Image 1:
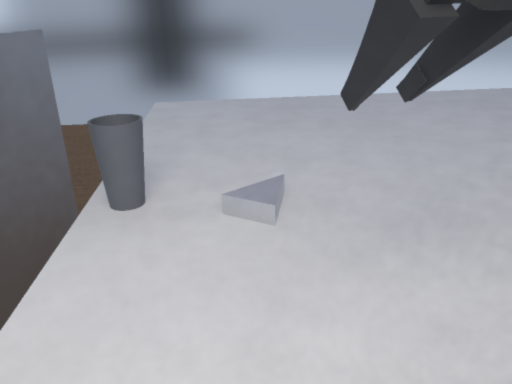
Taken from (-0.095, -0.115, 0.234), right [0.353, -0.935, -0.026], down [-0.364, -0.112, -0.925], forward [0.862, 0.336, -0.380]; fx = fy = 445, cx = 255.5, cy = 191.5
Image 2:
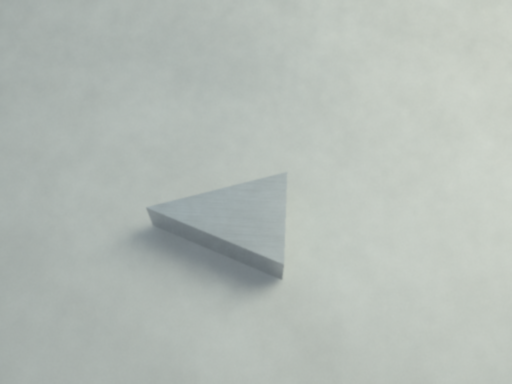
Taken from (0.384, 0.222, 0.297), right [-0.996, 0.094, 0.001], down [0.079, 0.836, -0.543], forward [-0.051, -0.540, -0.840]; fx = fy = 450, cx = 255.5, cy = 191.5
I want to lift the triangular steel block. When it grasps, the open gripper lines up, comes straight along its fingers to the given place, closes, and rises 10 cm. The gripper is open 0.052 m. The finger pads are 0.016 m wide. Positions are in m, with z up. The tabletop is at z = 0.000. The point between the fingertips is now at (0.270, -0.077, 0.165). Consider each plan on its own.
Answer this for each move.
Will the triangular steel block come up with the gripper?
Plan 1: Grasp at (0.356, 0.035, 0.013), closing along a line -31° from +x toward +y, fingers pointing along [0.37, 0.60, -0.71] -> No
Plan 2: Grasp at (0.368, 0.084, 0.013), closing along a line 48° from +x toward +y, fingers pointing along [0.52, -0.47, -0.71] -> No
